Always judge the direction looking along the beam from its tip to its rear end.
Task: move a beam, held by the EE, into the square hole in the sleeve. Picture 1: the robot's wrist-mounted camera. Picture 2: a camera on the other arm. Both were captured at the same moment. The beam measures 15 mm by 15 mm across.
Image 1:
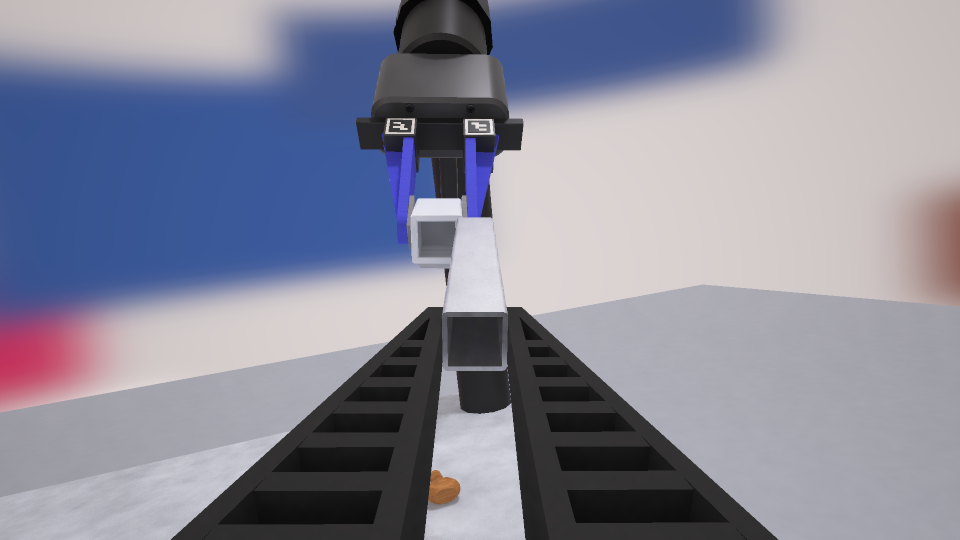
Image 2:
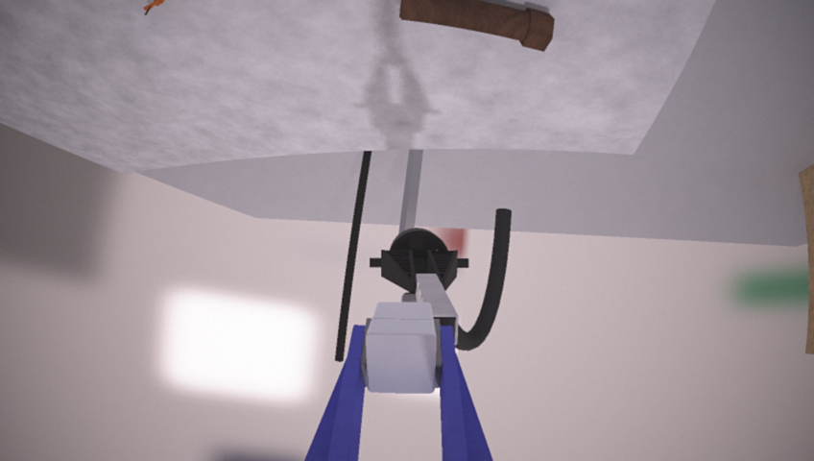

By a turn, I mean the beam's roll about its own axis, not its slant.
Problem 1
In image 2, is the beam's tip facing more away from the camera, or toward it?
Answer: Toward
